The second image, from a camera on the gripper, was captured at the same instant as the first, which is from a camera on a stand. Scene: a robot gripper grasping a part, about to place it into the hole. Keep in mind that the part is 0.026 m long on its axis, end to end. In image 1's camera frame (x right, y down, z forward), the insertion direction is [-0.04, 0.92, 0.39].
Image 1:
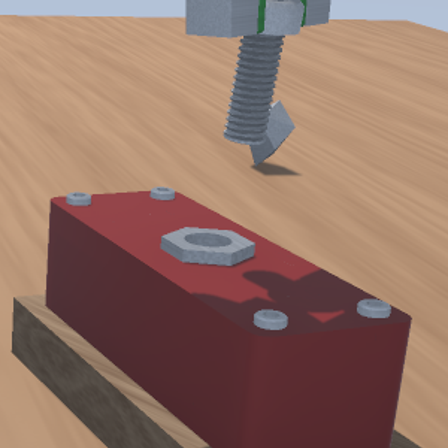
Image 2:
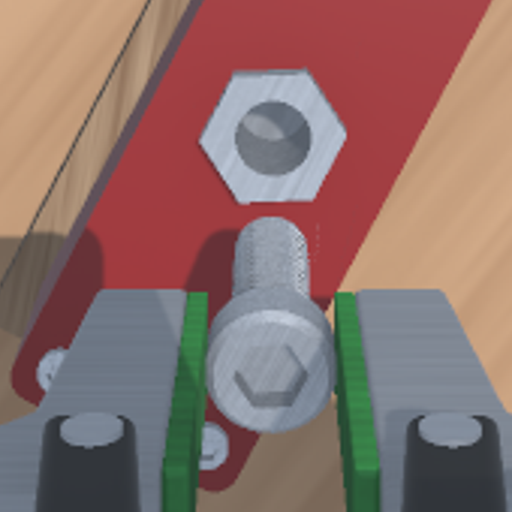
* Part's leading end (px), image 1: x=243, y=139
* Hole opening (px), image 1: x=208, y=239
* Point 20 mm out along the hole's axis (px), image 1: x=218, y=137
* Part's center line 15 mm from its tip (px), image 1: x=258, y=57
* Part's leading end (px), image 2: x=271, y=248
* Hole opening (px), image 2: x=273, y=138
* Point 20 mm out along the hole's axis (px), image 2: x=273, y=195
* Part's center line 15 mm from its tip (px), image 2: x=271, y=318
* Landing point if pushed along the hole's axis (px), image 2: x=271, y=184
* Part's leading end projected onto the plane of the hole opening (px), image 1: x=232, y=246
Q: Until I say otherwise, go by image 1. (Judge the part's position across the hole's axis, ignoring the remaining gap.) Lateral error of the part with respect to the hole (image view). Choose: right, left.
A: Right
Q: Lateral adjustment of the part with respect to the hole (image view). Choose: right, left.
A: Left
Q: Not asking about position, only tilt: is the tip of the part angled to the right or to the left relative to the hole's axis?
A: Left
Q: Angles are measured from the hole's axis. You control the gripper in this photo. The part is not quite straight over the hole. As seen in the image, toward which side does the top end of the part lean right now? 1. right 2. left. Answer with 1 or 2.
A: 1
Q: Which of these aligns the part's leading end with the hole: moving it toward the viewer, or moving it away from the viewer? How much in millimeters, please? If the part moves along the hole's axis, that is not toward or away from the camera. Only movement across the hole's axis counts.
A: 3 mm away
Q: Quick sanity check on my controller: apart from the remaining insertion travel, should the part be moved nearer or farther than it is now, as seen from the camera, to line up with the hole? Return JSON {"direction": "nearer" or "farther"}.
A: {"direction": "farther"}
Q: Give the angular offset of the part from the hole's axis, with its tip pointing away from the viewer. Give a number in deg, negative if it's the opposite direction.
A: 3
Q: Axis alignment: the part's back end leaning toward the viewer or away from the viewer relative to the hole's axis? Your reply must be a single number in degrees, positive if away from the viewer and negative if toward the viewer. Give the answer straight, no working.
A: -3
